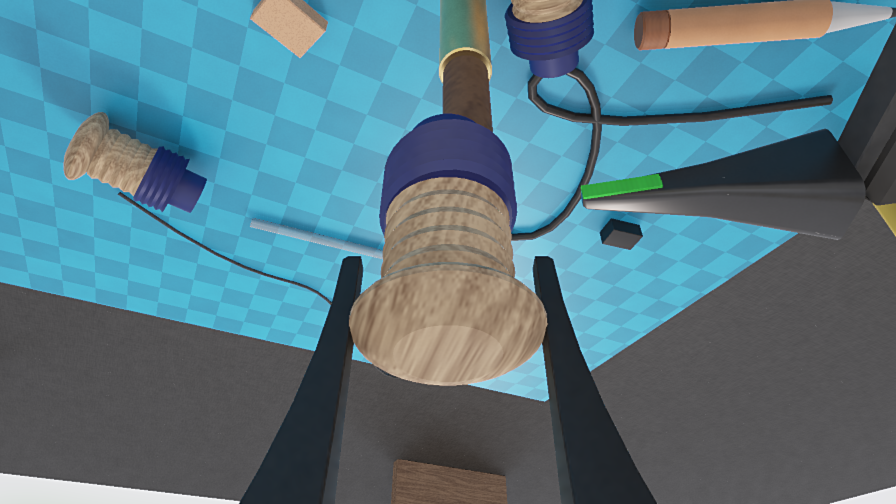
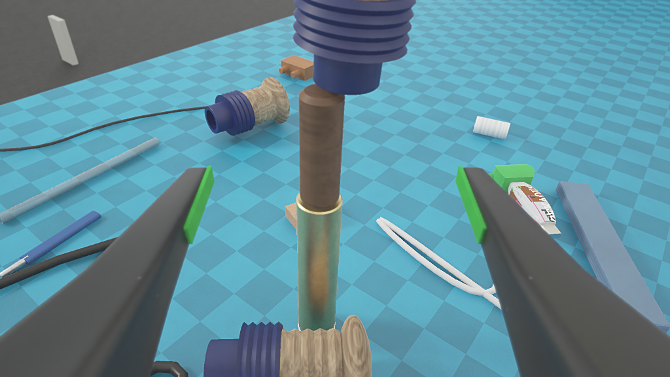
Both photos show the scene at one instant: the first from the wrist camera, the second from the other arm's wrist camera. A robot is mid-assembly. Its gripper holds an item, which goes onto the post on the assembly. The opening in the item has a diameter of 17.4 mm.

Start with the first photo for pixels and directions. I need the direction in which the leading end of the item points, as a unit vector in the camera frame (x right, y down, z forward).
[0.00, -0.75, 0.66]
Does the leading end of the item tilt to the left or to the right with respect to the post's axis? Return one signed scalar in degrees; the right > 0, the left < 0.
0
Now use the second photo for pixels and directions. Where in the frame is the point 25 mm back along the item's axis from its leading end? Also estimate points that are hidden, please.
(353, 8)
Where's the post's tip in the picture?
(322, 90)
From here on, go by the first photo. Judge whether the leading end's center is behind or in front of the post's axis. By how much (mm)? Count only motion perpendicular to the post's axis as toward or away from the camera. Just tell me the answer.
In front, 7.6 mm
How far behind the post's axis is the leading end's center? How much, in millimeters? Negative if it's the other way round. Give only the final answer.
-7.6
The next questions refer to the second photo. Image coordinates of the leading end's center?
(346, 80)
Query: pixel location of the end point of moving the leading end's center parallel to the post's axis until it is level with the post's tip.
(345, 85)
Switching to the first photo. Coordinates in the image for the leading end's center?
(447, 147)
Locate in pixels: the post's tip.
(468, 161)
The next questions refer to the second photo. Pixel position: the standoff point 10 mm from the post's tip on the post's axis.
(322, 63)
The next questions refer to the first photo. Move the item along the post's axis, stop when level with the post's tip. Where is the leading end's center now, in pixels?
(447, 143)
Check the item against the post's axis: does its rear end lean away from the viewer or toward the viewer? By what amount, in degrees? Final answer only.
Toward, 2°
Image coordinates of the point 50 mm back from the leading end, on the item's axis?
(447, 279)
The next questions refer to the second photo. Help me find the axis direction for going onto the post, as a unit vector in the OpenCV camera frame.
[-0.04, 0.80, 0.60]
